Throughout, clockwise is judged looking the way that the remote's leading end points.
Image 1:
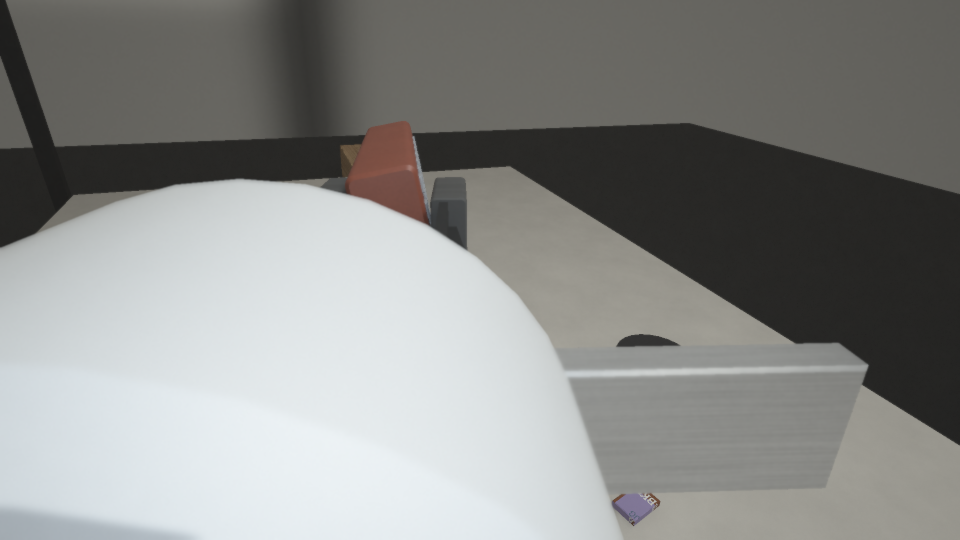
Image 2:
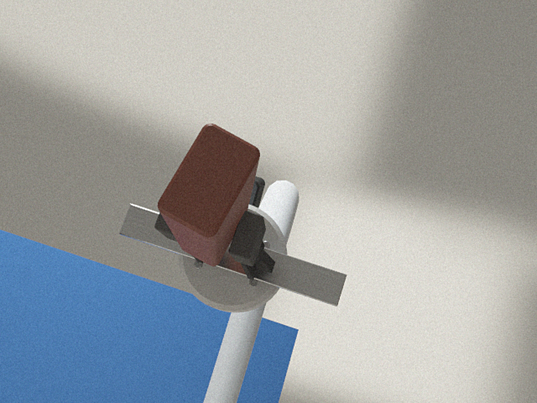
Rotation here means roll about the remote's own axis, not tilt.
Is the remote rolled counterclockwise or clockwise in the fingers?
Counterclockwise
